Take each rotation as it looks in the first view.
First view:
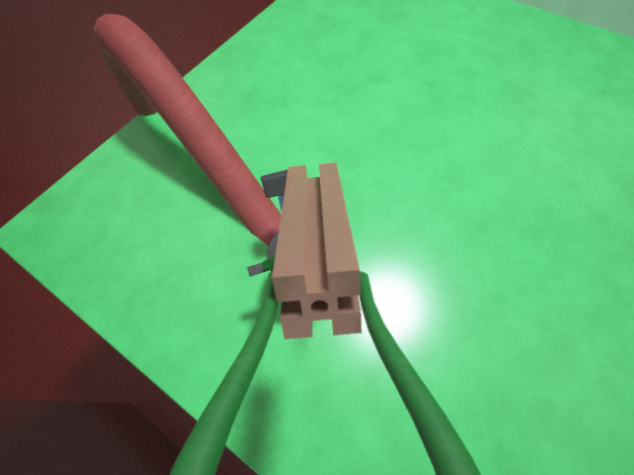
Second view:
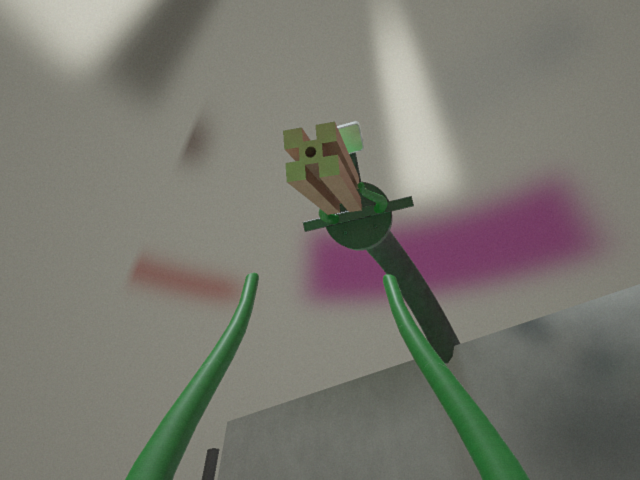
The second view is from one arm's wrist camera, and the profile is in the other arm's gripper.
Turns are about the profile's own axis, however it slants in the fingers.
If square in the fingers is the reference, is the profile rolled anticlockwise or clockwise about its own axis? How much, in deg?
Anticlockwise, 7°

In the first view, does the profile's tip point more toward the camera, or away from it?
Away
